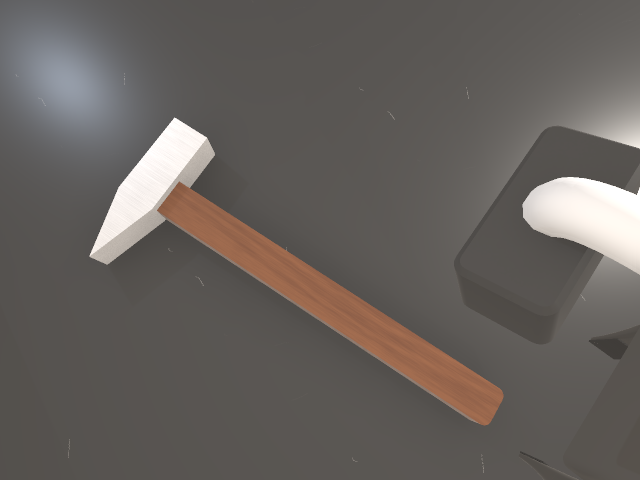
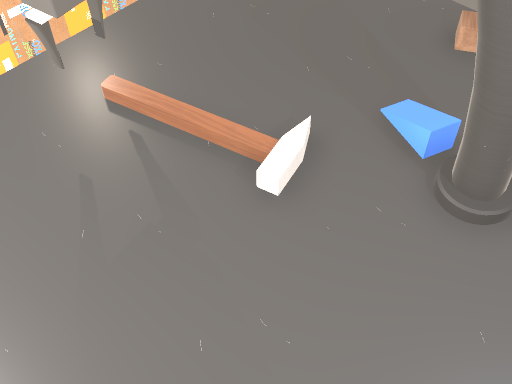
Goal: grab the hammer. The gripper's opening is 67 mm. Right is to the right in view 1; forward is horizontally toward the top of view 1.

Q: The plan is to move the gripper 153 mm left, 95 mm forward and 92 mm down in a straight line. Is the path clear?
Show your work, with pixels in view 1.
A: Path of the gripper's tip: (567, 404) to (281, 256)
Height above the table: 72 mm to -20 mm
After 160 mm, a finger hits the table at (346, 235).
Answer: No.
